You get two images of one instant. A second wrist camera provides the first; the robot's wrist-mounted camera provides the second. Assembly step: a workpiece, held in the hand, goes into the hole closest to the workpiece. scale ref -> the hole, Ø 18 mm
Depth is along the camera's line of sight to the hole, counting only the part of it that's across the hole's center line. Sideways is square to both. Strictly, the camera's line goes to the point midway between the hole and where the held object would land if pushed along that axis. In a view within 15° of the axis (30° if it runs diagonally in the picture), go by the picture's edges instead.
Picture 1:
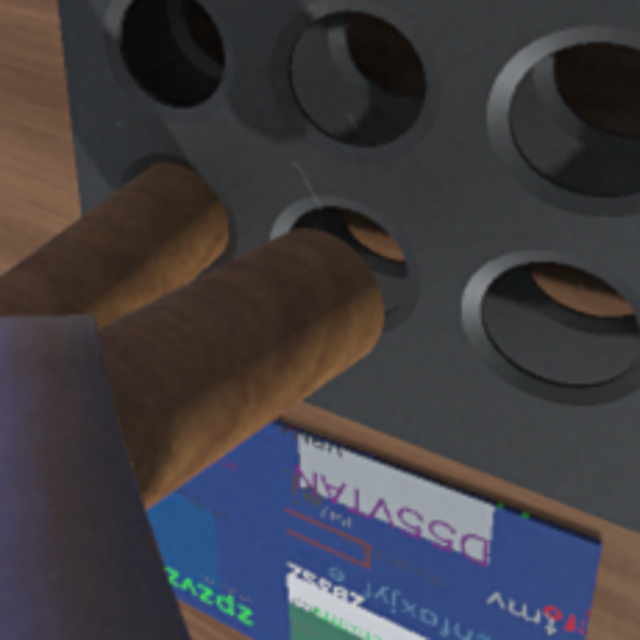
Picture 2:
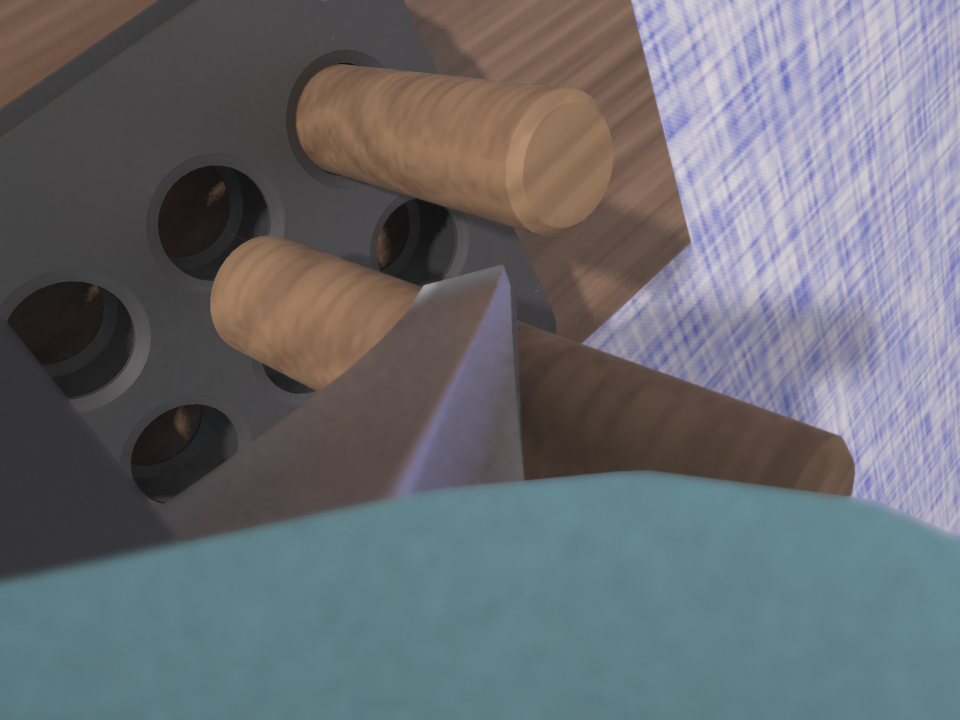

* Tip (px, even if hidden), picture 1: (324, 292)
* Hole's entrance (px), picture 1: (341, 267)
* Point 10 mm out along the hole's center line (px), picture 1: (307, 303)
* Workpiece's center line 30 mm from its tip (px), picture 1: (162, 391)
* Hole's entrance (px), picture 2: (219, 225)
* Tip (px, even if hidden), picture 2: (258, 292)
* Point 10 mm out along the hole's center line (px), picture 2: (246, 238)
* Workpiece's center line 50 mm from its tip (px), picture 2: (528, 409)
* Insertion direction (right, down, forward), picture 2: [-0.61, -0.31, 0.73]
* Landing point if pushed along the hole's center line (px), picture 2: (220, 270)
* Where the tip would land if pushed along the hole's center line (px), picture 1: (372, 239)

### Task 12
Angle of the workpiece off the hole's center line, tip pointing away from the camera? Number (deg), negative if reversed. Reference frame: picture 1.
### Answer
3

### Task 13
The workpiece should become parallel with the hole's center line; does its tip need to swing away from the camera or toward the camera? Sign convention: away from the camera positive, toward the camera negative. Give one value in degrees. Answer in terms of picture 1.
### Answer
-3

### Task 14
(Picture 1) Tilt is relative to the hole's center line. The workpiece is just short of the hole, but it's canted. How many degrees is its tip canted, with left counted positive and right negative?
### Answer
-10°

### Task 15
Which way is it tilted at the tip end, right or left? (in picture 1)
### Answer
right

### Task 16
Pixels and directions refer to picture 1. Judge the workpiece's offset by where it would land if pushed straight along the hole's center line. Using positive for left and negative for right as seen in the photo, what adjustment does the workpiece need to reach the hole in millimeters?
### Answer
+0.6 mm

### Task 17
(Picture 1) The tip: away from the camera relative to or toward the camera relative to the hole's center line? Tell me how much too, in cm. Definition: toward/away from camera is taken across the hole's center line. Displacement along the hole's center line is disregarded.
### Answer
Toward, 0.71 cm

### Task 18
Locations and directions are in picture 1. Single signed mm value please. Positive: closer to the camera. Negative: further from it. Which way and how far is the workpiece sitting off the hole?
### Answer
7.1

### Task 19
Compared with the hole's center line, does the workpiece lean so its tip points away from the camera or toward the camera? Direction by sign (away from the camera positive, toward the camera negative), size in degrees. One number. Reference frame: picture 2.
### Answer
-10

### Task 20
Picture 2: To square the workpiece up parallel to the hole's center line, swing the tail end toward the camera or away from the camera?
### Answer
Toward

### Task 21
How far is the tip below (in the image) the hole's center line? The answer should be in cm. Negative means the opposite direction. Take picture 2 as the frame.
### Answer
0.61

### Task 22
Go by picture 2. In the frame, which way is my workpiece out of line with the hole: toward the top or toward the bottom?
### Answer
bottom
